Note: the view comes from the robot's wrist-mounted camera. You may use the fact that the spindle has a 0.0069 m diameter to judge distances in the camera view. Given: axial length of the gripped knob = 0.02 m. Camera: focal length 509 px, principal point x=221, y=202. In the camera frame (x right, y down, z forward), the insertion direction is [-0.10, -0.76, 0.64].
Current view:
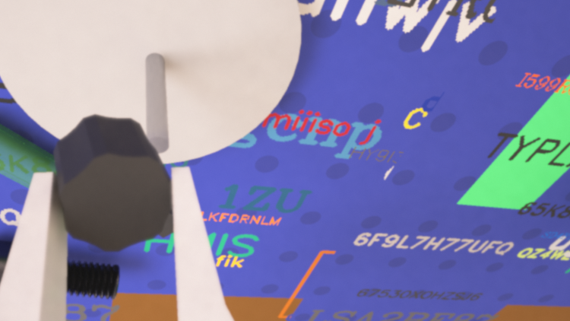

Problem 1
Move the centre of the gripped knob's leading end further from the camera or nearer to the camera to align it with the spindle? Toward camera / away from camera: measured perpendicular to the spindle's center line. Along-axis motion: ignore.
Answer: further

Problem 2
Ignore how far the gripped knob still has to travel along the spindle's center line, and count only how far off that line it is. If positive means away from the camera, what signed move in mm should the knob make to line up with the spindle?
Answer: +19 mm

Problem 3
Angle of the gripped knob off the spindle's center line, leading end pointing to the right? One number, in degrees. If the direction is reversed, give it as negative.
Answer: -11

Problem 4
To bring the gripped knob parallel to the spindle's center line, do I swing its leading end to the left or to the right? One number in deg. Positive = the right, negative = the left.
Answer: +11

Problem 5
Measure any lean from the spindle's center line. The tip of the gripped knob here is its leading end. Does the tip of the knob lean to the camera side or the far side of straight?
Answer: It leans to the far side, by 17°.

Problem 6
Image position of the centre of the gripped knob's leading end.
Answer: x=106, y=160

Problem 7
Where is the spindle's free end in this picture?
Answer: x=157, y=145

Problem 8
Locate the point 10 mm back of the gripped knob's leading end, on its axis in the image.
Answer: x=112, y=181

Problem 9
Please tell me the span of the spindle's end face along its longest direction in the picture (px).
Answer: 23

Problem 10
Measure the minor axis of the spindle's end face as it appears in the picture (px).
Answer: 17

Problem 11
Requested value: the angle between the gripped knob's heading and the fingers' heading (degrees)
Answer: 34

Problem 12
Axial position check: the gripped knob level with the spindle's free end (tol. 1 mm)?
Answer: no

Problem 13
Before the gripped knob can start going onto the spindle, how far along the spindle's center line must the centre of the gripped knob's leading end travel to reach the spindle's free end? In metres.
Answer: 0.026 m

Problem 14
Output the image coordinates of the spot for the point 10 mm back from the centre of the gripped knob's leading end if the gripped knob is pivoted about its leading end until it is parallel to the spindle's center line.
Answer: x=104, y=191

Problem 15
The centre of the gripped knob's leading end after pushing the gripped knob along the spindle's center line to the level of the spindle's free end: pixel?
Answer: x=110, y=92

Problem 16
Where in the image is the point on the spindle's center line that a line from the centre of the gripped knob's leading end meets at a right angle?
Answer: x=160, y=211

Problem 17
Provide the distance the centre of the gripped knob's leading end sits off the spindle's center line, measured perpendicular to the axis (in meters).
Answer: 0.023
